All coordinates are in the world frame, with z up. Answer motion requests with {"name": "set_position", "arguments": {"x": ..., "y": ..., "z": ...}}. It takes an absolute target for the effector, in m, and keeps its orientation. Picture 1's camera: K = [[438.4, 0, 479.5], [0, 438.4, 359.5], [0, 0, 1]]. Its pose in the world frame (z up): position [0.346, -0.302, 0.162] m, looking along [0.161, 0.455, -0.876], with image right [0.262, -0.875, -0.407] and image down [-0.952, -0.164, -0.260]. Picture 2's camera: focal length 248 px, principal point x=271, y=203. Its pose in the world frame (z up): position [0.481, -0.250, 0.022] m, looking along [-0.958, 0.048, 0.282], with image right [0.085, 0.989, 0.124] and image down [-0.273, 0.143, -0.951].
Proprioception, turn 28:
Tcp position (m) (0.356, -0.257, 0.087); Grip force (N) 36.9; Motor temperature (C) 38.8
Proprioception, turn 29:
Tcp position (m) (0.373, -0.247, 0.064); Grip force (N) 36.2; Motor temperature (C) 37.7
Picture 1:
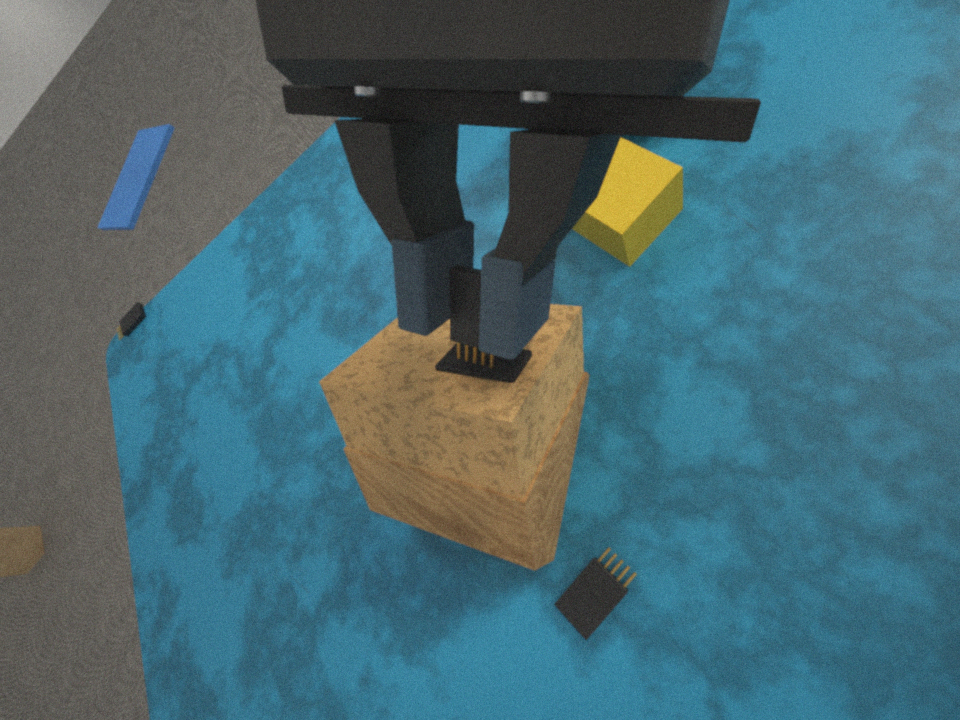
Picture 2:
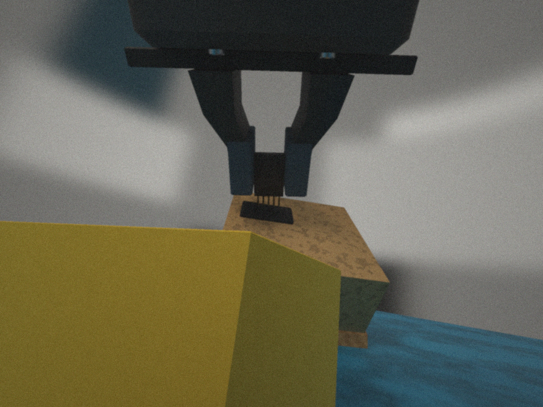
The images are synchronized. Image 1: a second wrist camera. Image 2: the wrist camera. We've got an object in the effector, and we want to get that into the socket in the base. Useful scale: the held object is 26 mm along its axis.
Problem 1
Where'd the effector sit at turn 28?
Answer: (0.356, -0.257, 0.087)
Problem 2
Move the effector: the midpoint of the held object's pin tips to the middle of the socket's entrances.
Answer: {"name": "set_position", "arguments": {"x": 0.375, "y": -0.247, "z": 0.061}}
